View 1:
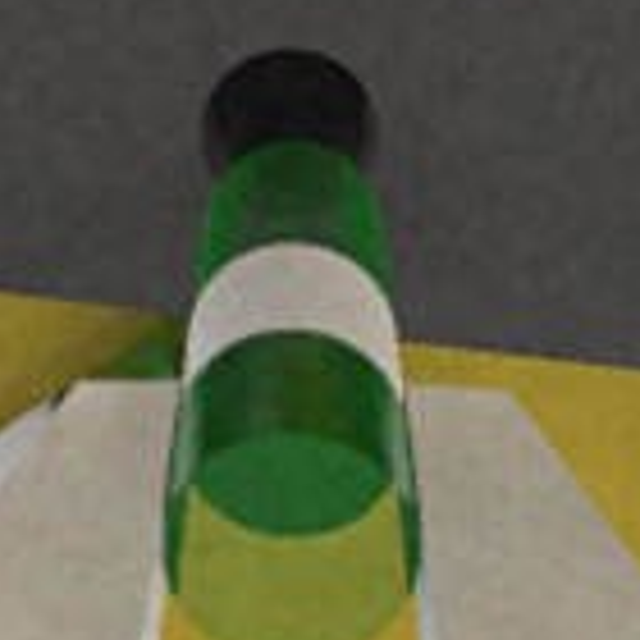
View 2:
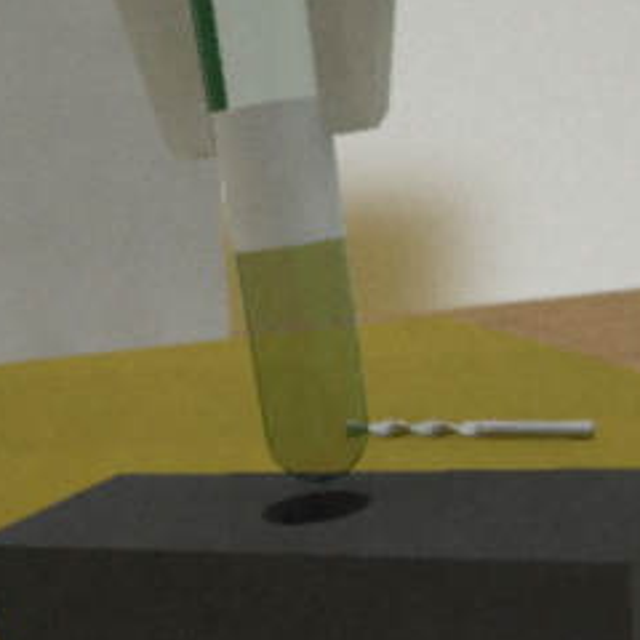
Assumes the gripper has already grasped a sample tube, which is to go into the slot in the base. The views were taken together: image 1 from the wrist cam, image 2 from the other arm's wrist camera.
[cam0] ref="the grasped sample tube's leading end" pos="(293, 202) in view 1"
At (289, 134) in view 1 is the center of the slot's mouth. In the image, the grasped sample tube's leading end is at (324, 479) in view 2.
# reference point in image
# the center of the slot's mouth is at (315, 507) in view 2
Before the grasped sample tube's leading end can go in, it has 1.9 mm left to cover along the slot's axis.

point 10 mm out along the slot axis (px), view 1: (288, 176)
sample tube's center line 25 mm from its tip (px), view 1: (292, 334)
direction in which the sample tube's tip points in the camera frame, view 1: [0.08, -0.28, 0.96]
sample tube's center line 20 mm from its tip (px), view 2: (298, 302)
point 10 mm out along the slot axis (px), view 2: (302, 420)
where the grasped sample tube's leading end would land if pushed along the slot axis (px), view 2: (326, 495)
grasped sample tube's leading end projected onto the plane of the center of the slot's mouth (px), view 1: (293, 194)
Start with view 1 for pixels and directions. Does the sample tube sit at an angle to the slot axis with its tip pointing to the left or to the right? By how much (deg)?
0°
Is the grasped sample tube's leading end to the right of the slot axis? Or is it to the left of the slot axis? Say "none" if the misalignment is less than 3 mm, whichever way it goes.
none
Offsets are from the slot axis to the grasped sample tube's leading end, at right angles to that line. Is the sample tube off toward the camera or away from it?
away
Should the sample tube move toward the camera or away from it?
toward
